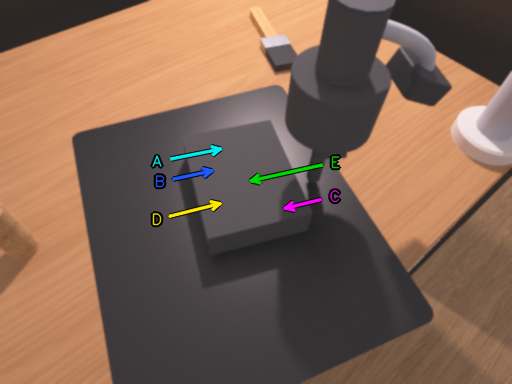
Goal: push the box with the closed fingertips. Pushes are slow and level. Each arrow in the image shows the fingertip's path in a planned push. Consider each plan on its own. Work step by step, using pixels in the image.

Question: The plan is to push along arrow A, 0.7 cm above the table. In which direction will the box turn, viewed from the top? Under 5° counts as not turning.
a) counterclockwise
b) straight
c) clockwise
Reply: Center of mass: (242, 182)
Path: (171, 158) to (220, 149)
Looking along the push, its line passes 6.4 cm left of the center of mass.
Pushing on the left turns it clockwise.
Answer: c

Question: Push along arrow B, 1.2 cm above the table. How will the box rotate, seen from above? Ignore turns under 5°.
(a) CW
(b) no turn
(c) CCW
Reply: Center of mass: (242, 182)
Path: (173, 179) to (211, 170)
Looking along the push, its line passes 3.0 cm left of the center of mass.
Pushing on the left turns it clockwise.
Answer: a

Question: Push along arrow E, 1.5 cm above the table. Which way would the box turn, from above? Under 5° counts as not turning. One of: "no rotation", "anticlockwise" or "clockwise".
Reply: Center of mass: (242, 182)
Path: (321, 165) to (251, 180)
Looking along the push, its line passes 0.1 cm right of the center of mass.
That leaves almost no lever to turn it.
Answer: no rotation
